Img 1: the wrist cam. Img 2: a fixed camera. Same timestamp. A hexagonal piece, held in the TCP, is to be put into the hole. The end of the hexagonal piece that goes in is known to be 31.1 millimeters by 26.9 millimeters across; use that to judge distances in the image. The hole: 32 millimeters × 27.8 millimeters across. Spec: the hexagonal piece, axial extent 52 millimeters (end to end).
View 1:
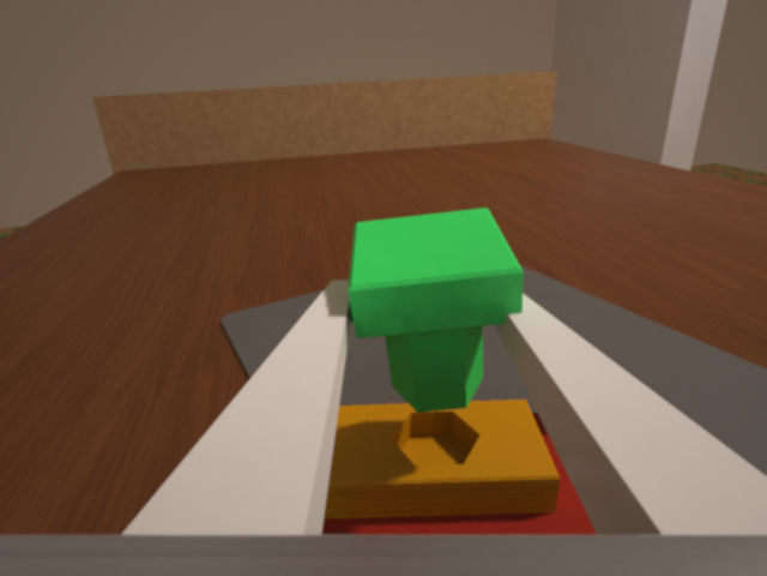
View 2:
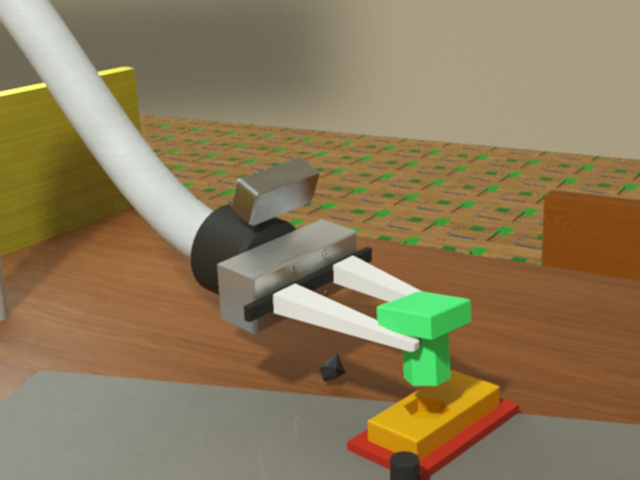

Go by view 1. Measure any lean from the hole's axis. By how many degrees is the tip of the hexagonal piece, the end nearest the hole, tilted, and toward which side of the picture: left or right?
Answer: 3° to the right
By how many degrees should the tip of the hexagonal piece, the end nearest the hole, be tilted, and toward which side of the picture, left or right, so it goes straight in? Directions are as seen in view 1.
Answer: 3° to the left
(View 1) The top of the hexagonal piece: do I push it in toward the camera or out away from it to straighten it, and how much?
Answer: Out away from the camera, 6 degrees
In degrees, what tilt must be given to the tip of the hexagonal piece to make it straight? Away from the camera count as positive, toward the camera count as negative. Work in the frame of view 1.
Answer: -6°
